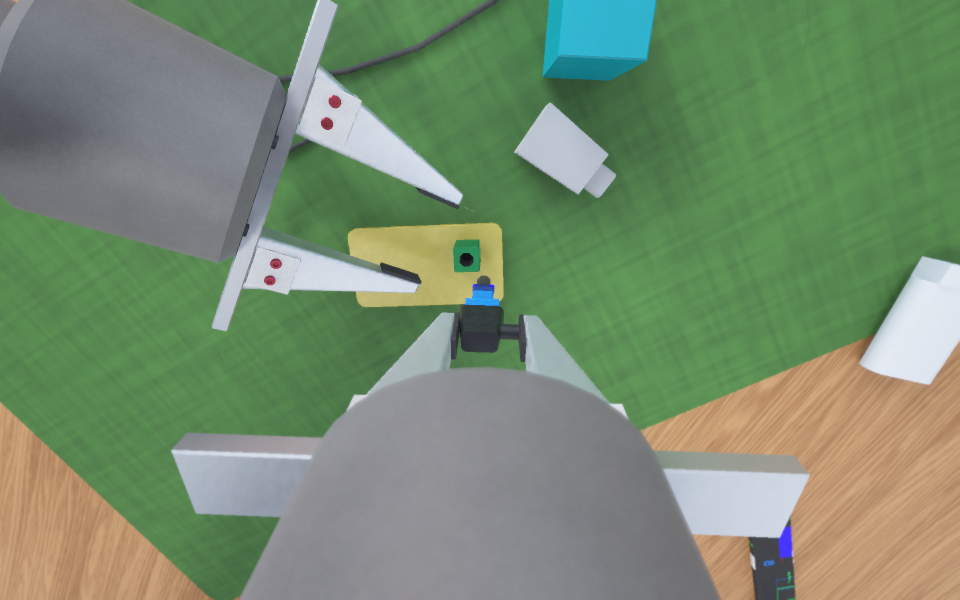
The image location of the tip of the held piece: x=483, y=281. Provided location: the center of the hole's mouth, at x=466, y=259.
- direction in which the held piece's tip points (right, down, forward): [0.03, -0.34, 0.94]
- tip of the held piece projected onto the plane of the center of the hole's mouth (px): x=484, y=280
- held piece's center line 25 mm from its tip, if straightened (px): x=482, y=298
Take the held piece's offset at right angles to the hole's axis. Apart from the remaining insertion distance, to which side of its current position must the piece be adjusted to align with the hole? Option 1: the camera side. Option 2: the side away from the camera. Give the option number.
1
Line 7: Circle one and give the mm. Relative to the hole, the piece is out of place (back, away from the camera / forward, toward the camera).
Back, away from the camera, 9.1 mm
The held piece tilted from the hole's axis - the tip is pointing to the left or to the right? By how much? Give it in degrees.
0.0°
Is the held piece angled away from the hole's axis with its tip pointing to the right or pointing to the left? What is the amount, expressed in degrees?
0.0°
